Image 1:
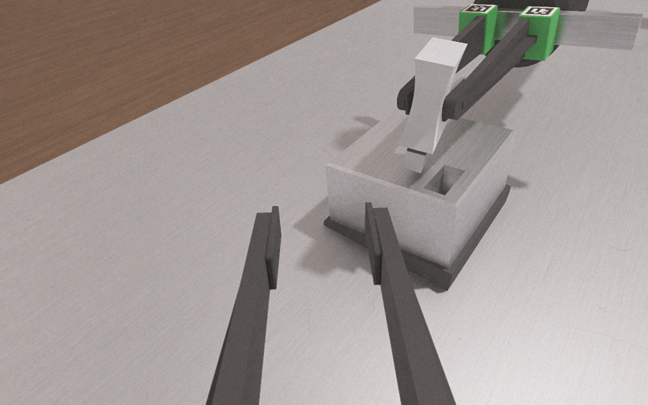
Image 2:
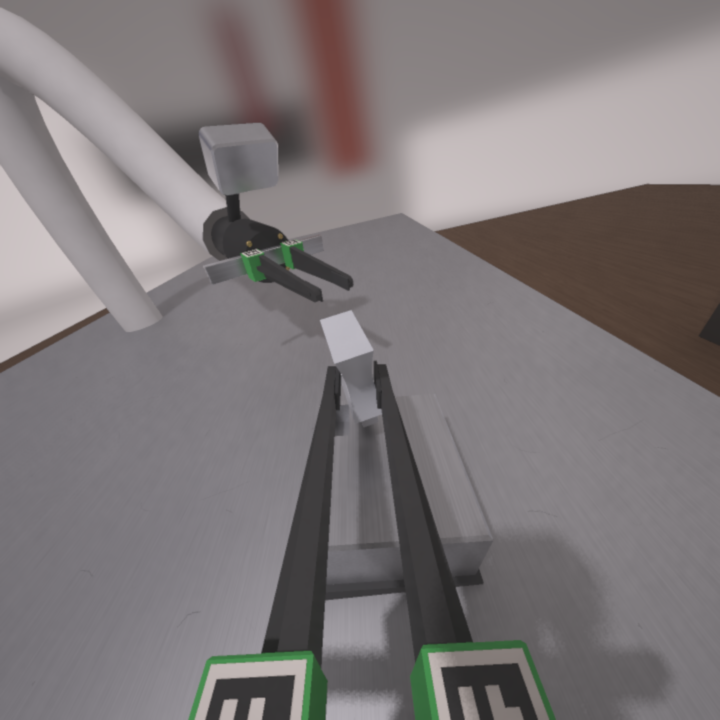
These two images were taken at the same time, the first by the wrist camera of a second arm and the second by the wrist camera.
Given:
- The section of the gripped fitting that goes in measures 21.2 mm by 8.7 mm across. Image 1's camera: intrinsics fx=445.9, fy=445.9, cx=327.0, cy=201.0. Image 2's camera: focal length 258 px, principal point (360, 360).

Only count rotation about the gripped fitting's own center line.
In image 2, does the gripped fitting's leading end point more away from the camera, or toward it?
Away
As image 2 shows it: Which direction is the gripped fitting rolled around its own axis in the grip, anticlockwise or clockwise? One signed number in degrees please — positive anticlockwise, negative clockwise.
14
